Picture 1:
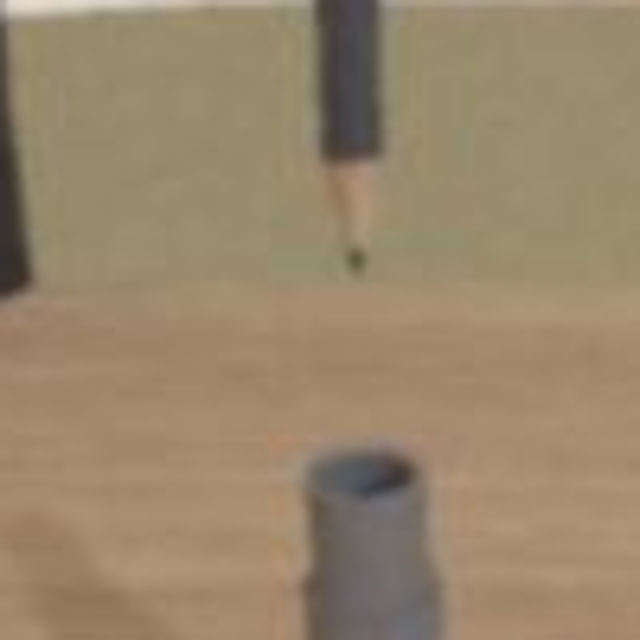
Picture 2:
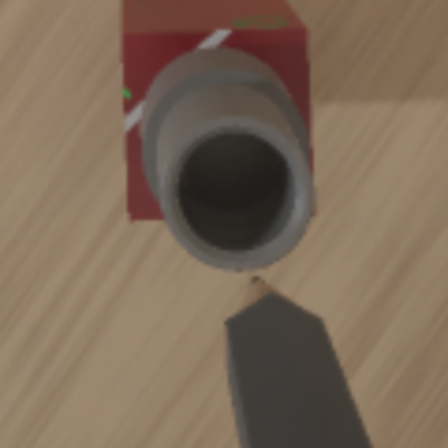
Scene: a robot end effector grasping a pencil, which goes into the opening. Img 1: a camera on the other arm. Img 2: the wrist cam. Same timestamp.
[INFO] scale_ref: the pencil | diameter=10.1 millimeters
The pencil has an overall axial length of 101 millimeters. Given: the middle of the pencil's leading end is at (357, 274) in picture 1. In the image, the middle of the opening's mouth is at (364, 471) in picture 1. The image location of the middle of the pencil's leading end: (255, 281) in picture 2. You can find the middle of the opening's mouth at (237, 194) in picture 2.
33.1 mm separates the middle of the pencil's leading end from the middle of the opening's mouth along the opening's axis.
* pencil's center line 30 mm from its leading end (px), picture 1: (349, 74)
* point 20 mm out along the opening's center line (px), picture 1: (358, 354)
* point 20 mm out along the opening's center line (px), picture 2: (251, 242)
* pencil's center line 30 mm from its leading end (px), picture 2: (289, 401)
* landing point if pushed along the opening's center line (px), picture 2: (232, 194)
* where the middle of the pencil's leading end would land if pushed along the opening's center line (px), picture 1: (366, 472)

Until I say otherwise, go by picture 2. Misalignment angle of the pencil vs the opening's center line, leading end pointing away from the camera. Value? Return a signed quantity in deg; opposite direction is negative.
-0.1
